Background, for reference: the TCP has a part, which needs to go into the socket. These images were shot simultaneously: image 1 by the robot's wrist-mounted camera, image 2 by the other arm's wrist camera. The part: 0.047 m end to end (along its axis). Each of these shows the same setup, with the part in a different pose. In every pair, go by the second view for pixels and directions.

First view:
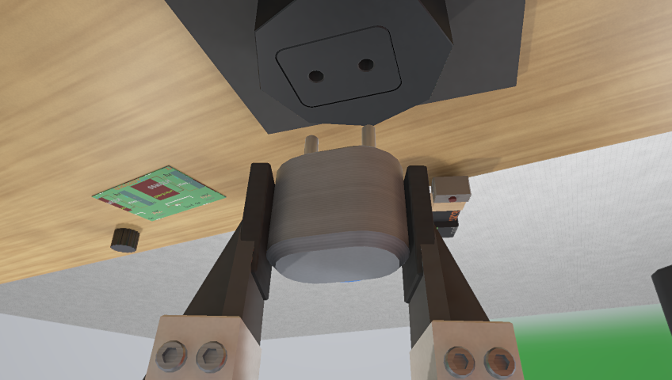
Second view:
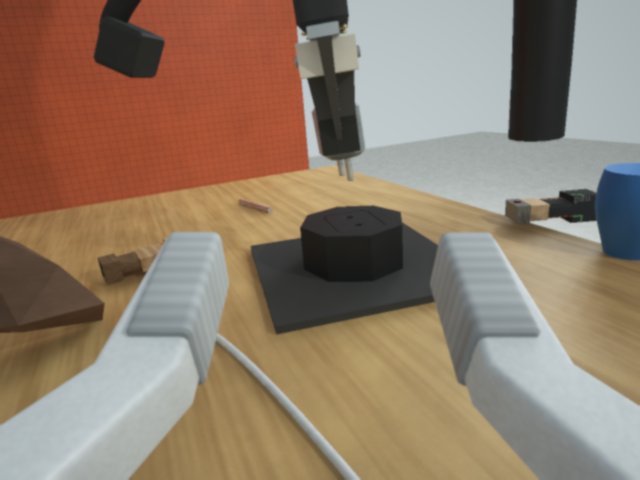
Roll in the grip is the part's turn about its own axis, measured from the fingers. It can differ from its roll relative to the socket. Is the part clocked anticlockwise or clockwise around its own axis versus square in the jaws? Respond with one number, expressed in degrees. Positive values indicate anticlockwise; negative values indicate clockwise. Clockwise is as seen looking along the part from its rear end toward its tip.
17
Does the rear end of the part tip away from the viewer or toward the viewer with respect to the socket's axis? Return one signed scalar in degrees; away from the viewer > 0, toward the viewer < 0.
-2
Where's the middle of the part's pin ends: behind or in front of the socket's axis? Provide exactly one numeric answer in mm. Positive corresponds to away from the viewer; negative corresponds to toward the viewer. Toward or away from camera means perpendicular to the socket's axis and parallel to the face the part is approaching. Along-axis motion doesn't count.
-0.8
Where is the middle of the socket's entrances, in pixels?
(353, 220)
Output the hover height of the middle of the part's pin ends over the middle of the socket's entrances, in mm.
29.6 mm

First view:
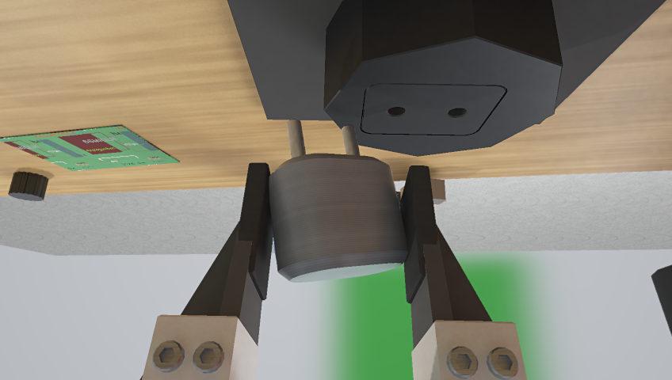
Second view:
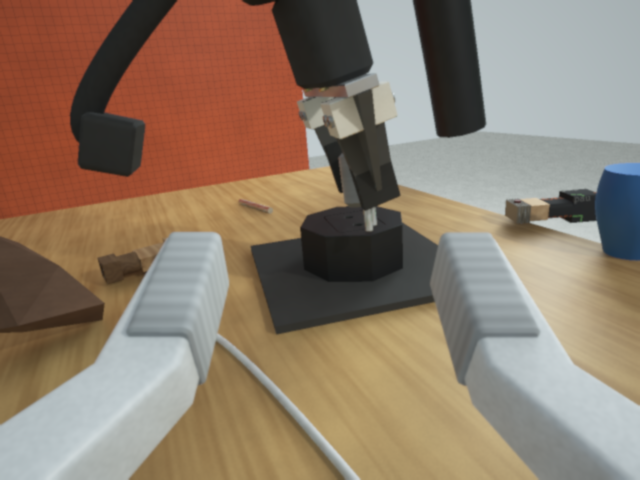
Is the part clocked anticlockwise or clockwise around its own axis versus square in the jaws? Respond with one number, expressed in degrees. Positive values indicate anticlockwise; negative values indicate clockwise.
-28
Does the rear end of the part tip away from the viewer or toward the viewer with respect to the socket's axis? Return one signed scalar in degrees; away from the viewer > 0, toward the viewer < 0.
10
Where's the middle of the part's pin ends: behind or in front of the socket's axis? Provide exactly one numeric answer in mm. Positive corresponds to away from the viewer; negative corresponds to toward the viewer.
-30.9
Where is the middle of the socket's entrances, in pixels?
(353, 220)
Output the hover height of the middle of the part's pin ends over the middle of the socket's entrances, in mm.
4.4 mm

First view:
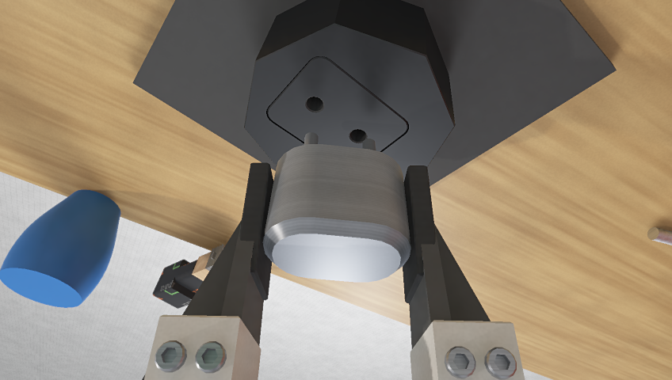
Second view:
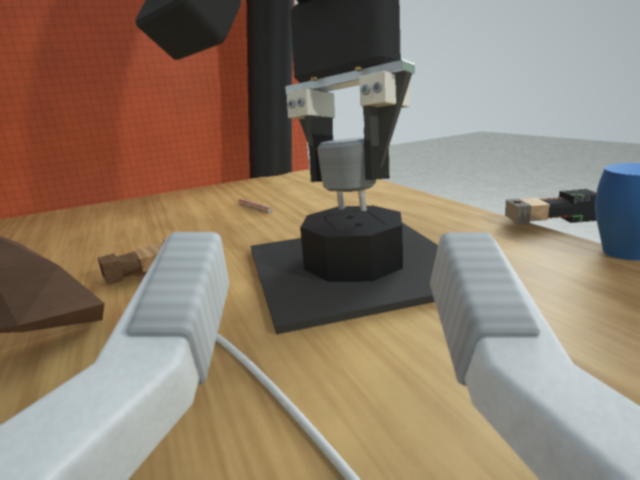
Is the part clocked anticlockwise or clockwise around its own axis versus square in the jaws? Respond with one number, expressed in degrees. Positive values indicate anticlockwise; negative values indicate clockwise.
-6
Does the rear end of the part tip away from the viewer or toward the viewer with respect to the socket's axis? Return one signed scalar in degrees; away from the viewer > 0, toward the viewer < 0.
3
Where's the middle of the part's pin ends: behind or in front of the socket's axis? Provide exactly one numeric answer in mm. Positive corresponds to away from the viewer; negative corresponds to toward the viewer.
3.2
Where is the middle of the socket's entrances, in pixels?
(353, 220)
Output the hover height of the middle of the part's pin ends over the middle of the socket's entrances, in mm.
6.4 mm

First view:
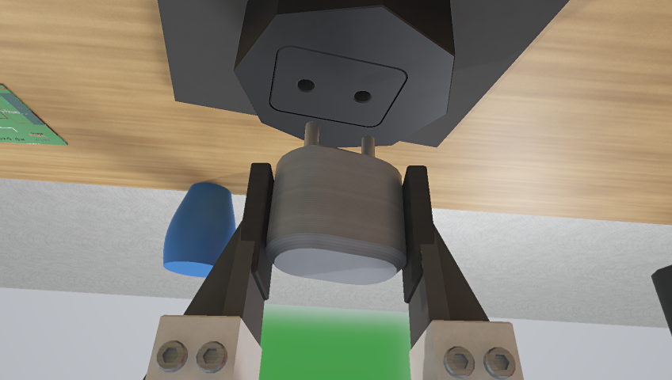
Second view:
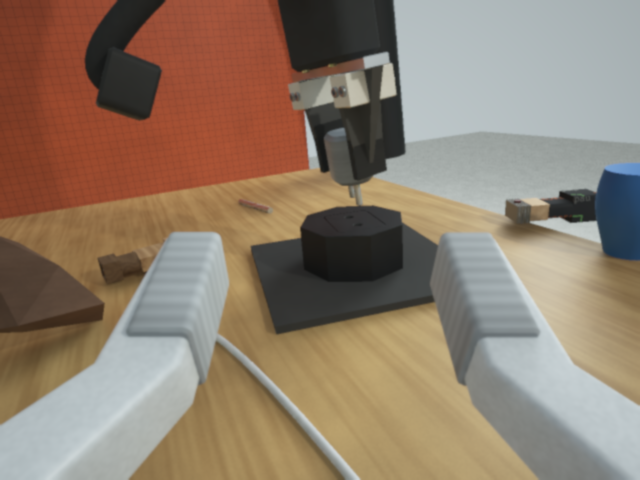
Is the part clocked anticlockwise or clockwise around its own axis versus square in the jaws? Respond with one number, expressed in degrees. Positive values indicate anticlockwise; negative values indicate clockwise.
-19
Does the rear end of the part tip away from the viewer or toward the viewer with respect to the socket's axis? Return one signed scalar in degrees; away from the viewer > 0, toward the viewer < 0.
-3
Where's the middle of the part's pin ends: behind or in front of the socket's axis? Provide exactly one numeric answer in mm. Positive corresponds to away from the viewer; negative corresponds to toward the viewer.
4.7
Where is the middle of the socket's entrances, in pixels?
(353, 220)
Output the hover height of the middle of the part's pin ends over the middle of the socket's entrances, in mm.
12.4 mm
